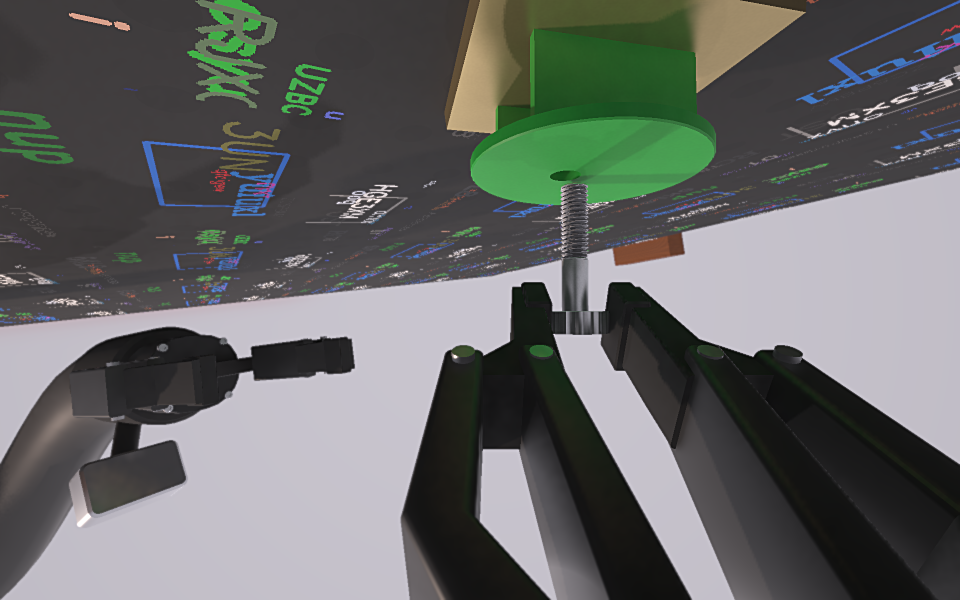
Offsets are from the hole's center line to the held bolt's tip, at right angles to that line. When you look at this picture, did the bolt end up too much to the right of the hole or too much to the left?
right
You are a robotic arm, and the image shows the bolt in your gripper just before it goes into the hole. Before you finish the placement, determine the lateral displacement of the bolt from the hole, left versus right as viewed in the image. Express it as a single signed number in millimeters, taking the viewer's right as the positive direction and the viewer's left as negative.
+2.5 mm
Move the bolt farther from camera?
No
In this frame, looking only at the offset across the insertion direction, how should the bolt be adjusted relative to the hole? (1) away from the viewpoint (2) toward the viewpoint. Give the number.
2
